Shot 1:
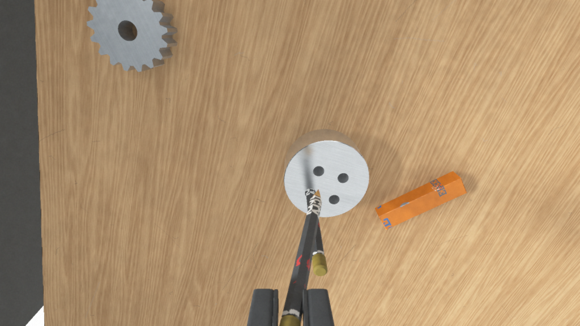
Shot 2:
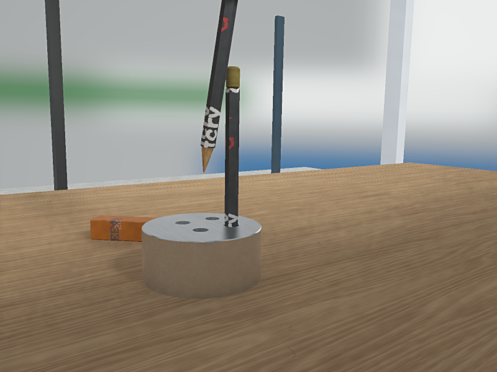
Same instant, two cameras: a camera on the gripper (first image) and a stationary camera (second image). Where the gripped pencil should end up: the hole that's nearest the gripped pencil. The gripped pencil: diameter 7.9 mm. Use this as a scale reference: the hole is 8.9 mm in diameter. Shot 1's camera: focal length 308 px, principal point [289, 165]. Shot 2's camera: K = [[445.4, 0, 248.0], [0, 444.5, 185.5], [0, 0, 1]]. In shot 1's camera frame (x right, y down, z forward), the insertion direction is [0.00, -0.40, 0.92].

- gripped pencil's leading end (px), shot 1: [318, 189]
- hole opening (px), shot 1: [318, 171]
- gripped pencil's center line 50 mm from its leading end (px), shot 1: [309, 233]
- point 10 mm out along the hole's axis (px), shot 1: [319, 176]
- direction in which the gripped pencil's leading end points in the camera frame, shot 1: [0.18, -0.40, 0.90]
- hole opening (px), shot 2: [200, 230]
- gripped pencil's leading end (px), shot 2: [203, 172]
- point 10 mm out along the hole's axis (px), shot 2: [200, 212]
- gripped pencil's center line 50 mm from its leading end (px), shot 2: [218, 78]
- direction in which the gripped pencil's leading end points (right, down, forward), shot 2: [-0.17, 0.95, 0.25]
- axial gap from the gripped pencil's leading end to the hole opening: 32.6 mm
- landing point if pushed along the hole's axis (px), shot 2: [203, 231]
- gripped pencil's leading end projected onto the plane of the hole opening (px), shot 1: [314, 170]
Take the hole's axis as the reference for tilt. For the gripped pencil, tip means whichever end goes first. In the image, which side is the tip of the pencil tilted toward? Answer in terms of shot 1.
Right
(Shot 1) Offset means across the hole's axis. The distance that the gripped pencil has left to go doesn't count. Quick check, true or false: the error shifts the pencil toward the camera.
True
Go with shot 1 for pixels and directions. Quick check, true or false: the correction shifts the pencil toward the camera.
False
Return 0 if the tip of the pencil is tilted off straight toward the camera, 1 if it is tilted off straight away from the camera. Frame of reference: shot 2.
1
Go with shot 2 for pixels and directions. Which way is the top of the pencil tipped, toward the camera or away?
toward
